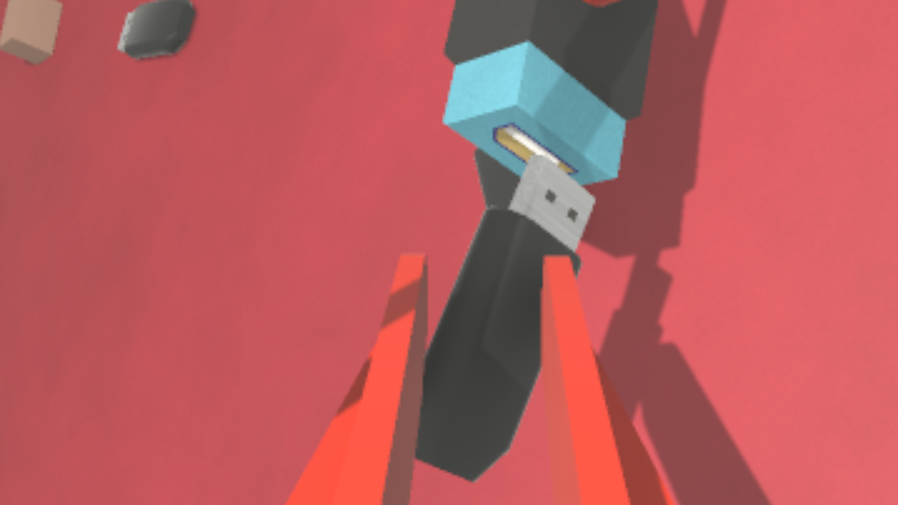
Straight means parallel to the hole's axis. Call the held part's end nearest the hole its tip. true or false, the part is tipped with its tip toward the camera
true

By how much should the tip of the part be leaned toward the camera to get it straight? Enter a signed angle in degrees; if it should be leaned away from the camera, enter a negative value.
-11°

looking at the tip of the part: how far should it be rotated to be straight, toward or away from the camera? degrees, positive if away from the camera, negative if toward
+11°

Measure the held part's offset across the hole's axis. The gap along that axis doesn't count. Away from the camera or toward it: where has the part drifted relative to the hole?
Toward it

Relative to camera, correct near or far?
Far

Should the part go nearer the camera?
No

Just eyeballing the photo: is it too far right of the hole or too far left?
It's too far right.

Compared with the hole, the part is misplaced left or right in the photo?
Right

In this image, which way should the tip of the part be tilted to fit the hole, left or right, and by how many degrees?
Left, 11 degrees
